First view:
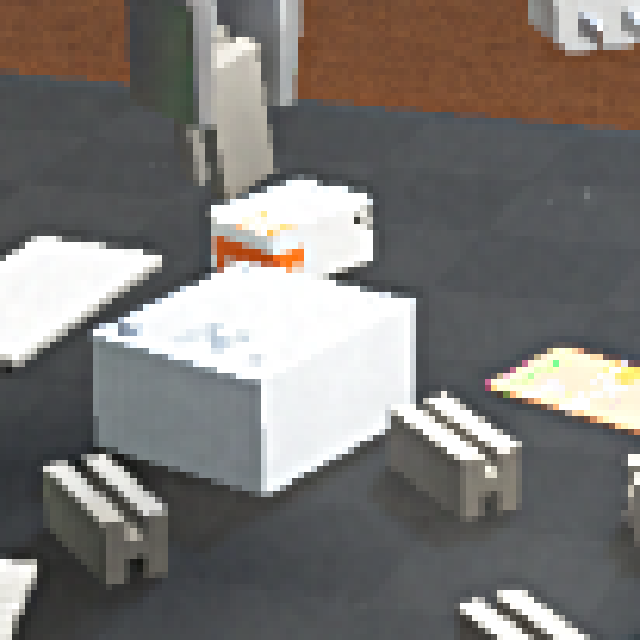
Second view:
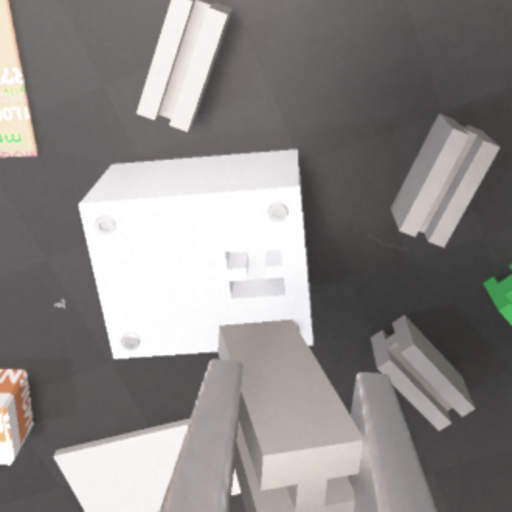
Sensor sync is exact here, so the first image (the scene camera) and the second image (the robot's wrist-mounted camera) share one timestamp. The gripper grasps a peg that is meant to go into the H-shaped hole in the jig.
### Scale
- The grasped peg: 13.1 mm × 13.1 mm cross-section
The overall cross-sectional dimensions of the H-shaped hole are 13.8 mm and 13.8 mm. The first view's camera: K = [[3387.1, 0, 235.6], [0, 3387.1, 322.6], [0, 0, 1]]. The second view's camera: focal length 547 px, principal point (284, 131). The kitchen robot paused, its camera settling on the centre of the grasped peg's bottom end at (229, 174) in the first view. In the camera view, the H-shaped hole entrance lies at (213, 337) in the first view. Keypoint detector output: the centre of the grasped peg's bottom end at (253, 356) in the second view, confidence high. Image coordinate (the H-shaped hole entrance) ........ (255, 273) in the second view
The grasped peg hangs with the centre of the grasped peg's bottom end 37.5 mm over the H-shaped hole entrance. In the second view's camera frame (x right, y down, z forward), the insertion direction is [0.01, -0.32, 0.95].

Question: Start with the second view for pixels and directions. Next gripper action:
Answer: Swing the peg's rear end 16 degrees to the left and 10 degrees away from the viewer, pivoting on its leading end. Roll it 10 degrees anticlockwise, as seen from its rear end. Move the peg 1 mm to the left and 8 mm away from the viewer. Then guide it straight in.
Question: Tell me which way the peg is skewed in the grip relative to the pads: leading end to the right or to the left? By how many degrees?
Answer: left, 17 degrees
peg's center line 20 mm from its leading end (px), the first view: (216, 92)
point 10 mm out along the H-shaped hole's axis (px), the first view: (212, 292)
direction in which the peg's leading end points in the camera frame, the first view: [0.12, 0.77, 0.63]
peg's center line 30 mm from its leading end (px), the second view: (310, 492)
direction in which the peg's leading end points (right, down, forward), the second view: [-0.28, -0.17, 0.94]
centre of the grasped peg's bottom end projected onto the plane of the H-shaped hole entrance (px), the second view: (263, 246)
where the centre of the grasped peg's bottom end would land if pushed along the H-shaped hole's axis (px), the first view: (233, 349)
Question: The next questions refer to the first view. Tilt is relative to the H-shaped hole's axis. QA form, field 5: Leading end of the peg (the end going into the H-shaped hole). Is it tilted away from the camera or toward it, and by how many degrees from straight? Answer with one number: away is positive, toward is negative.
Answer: 18°
